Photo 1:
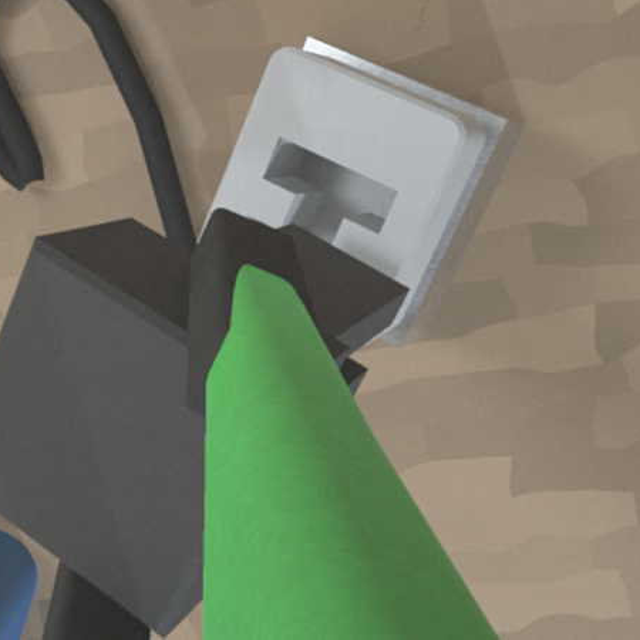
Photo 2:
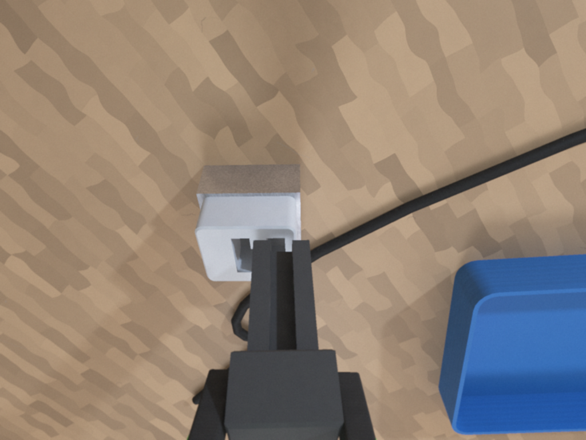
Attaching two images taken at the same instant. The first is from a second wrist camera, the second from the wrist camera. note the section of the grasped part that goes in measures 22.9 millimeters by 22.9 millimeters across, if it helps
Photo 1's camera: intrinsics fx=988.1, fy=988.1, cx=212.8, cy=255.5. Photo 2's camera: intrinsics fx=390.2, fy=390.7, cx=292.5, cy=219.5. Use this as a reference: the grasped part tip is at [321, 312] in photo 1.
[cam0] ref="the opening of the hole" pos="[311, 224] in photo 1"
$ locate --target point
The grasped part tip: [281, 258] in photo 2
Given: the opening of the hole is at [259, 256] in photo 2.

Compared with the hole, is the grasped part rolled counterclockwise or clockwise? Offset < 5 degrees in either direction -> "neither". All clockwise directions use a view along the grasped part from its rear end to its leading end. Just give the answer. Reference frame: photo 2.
neither

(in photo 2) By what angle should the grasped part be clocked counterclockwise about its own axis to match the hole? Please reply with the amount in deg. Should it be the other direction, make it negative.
3

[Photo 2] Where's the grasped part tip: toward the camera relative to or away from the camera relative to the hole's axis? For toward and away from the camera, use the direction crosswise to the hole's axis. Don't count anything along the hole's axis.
Toward

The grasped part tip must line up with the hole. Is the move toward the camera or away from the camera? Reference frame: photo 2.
Away
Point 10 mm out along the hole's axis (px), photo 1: [292, 228]
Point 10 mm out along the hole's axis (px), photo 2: [258, 273]
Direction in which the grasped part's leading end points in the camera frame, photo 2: [-0.03, -0.69, 0.72]
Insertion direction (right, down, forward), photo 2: [0.01, -0.69, 0.72]
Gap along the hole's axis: 10.8 mm
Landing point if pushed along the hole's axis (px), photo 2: [282, 239]
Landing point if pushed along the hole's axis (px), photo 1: [340, 304]

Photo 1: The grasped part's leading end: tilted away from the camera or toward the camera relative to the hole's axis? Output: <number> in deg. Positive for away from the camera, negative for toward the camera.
-2

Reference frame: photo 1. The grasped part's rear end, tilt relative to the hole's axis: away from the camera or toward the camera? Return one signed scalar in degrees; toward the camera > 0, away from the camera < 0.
-2
